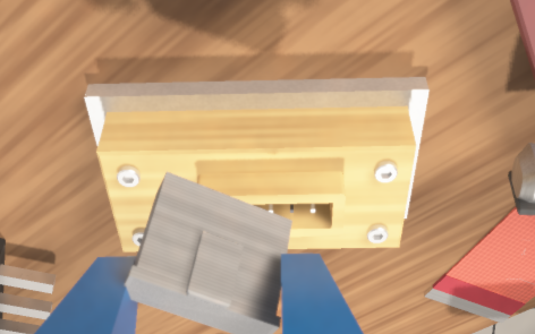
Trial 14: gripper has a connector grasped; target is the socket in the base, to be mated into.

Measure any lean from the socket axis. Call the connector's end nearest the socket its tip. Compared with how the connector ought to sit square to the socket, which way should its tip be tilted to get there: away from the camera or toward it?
Away from the camera

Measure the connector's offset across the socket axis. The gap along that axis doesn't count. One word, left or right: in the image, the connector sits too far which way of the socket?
left

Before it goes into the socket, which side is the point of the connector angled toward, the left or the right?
It's angled toward the right.

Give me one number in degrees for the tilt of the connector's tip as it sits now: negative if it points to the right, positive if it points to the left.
-8°

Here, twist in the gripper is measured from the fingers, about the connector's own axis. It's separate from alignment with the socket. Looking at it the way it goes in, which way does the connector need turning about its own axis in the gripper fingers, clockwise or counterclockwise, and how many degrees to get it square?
25° counterclockwise

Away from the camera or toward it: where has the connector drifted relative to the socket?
Toward it

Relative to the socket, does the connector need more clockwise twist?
No.
